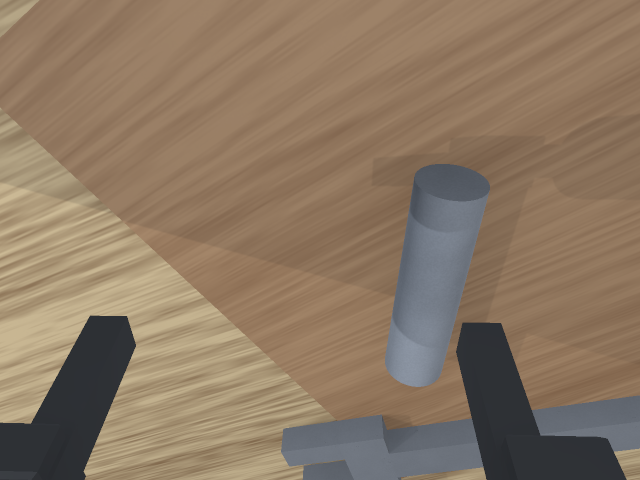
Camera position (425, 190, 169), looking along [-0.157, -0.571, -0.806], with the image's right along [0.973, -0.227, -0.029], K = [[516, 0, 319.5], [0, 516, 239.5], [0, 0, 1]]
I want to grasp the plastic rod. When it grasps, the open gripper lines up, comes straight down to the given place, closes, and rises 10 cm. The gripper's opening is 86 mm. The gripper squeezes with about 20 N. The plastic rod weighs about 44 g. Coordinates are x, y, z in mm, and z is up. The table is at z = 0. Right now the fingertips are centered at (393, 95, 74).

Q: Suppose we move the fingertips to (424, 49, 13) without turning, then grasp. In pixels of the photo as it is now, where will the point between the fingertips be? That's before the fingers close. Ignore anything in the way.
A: (407, 286)

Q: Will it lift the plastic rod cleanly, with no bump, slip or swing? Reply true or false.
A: true

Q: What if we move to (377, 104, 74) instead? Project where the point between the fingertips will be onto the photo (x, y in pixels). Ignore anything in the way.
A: (225, 314)

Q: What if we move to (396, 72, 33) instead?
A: (327, 290)

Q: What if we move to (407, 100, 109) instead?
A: (339, 433)
